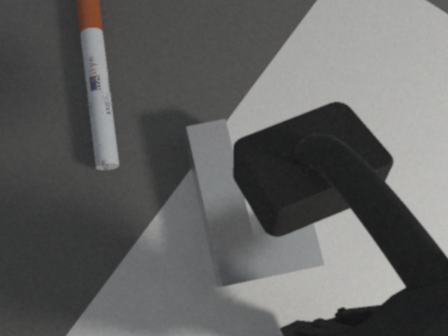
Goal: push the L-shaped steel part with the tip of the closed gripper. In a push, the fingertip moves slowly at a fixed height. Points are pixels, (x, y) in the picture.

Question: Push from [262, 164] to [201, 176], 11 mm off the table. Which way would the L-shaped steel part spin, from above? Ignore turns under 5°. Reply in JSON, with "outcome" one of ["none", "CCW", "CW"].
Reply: {"outcome": "CCW"}
